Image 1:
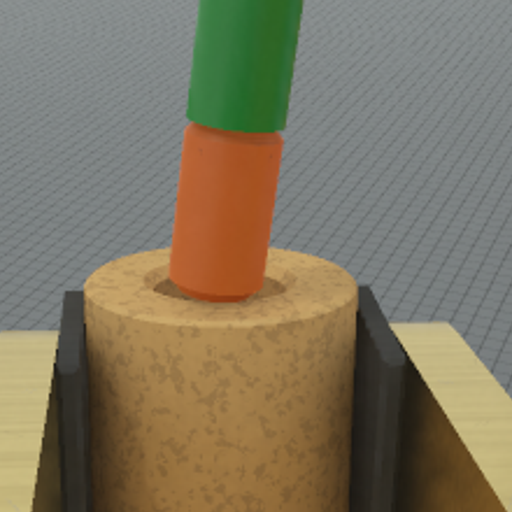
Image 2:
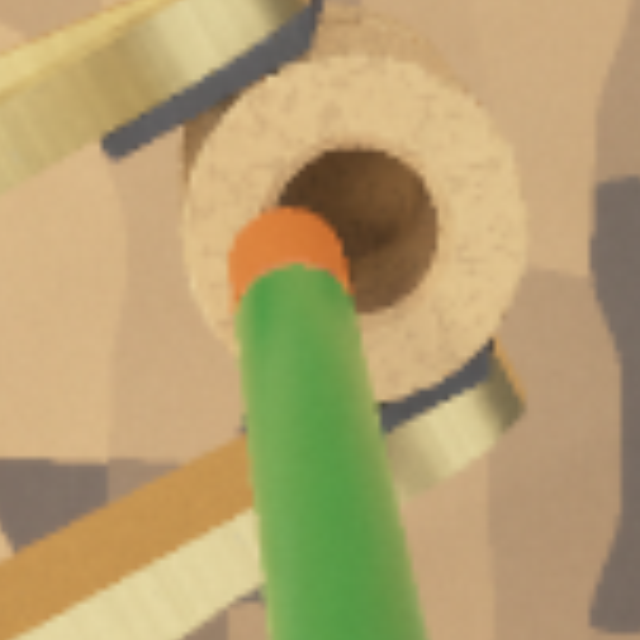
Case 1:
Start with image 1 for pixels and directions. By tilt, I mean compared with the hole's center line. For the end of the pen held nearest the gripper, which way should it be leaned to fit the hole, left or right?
left

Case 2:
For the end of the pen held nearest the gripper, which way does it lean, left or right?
right

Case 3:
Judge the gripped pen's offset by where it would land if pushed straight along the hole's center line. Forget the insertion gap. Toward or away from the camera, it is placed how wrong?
Too much toward the camera

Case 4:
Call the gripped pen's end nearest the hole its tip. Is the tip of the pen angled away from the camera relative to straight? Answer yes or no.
yes
